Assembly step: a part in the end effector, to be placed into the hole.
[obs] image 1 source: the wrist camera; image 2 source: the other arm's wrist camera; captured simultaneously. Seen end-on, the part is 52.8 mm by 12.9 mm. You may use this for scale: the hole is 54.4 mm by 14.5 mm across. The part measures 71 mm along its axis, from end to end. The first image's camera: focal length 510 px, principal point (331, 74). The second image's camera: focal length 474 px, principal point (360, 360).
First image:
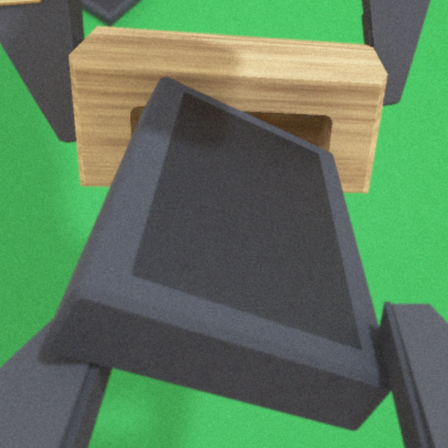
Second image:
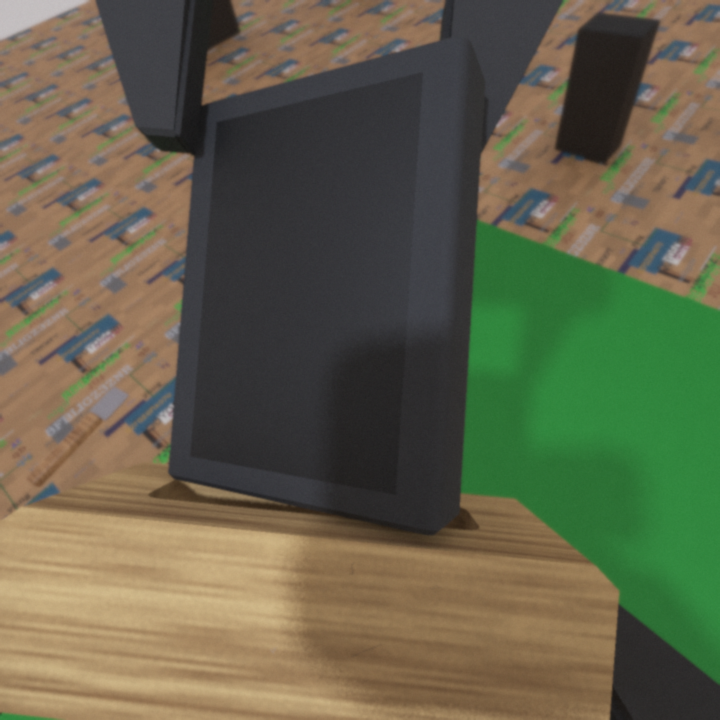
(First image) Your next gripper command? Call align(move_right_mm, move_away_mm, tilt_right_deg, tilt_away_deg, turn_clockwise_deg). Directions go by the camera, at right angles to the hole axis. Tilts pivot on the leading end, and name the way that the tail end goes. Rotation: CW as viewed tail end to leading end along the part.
align(-2.6, 0.8, -2, 0, -26)

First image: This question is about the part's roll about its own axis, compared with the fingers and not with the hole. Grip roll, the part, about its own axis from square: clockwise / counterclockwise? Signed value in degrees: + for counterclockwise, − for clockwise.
-26
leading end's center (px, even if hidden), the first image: (243, 133)
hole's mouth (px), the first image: (233, 134)
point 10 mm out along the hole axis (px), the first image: (231, 153)
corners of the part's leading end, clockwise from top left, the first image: (165, 77), (330, 154), (311, 182), (147, 110)
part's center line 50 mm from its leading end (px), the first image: (238, 267)
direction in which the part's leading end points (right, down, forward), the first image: [-0.14, -0.39, 0.91]
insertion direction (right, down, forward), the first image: [-0.11, -0.39, 0.91]
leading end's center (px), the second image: (301, 496)
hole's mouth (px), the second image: (316, 502)
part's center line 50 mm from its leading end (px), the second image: (321, 210)
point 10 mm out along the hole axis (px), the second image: (321, 444)
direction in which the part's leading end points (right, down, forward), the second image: [-0.07, 1.00, -0.03]
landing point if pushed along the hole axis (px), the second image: (300, 501)
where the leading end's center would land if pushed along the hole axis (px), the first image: (243, 132)

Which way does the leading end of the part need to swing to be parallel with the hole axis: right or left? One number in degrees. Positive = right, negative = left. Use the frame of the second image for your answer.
-2

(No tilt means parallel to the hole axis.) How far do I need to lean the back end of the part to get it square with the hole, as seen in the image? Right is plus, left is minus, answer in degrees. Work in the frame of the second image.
2°
